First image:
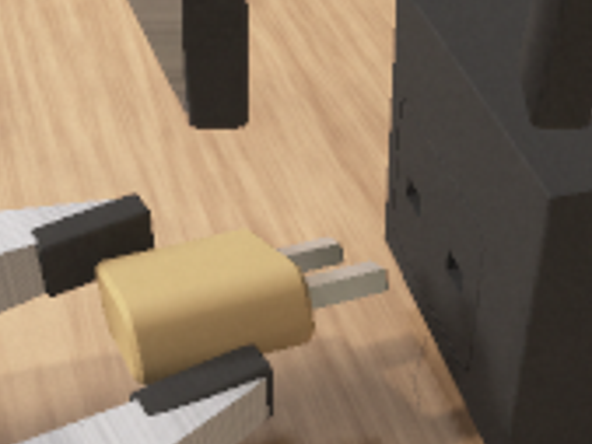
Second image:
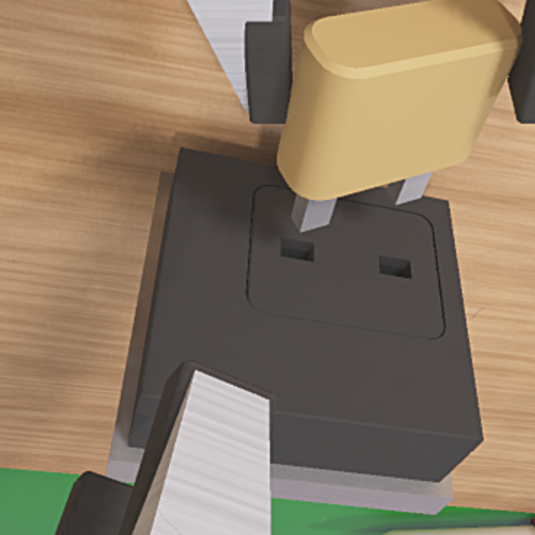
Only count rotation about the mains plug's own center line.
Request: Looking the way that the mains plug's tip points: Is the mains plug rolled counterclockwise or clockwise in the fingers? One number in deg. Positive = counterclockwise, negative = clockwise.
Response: 27
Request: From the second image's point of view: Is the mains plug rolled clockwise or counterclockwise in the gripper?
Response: Counterclockwise
